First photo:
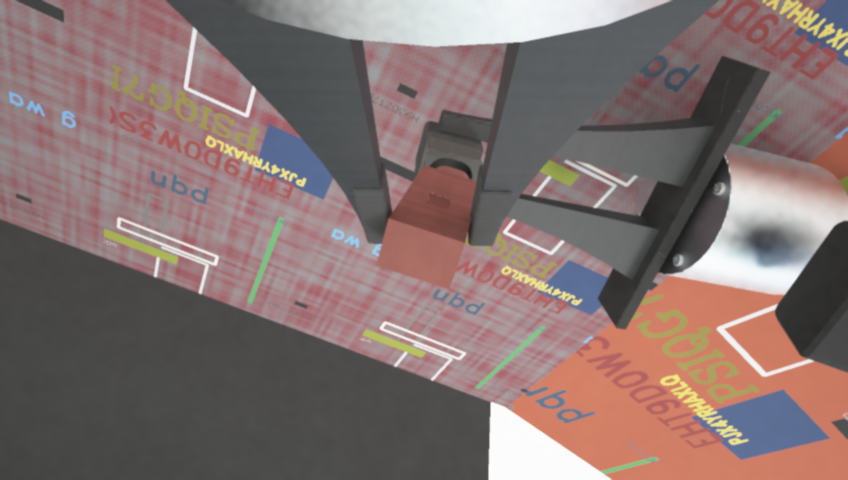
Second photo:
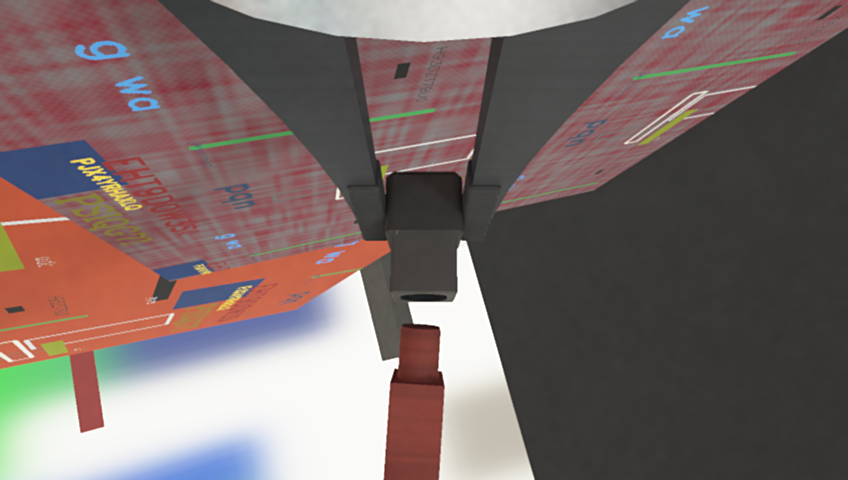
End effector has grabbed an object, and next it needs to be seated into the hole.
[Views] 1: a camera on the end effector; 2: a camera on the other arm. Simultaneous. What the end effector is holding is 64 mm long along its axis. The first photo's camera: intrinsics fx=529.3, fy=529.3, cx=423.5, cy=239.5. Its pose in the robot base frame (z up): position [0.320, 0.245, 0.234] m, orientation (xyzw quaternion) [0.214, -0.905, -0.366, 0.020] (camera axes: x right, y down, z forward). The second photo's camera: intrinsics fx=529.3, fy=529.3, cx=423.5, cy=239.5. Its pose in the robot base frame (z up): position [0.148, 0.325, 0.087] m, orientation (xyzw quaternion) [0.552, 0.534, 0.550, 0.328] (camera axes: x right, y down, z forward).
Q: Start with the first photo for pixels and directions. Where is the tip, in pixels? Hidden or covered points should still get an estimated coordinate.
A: (450, 181)
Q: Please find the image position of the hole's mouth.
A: (449, 175)
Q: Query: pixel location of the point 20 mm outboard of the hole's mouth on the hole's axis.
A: (451, 198)
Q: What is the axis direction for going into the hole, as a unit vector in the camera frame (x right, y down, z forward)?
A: [0.01, -0.48, 0.88]
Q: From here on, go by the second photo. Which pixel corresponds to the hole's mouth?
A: (423, 298)
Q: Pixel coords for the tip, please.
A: (421, 326)
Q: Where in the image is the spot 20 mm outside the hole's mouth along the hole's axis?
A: (423, 377)
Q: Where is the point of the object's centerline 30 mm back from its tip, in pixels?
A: (413, 445)
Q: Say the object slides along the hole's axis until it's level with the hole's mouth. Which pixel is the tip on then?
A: (421, 298)
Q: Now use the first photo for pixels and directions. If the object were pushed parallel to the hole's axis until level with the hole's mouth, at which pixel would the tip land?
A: (449, 173)
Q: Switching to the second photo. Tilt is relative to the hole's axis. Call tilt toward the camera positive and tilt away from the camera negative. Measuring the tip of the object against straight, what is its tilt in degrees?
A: +10°
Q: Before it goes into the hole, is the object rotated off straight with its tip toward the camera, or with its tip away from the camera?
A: It's rotated with its tip toward the camera.
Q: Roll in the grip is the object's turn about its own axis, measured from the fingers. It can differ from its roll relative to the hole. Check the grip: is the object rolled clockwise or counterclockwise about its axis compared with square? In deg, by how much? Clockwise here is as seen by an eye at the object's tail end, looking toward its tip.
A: Clockwise, 15°
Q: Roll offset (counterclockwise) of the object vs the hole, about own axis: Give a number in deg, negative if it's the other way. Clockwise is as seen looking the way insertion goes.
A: 0
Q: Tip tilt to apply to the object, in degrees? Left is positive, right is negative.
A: +4°
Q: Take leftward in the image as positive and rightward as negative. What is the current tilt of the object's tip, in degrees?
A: -4°
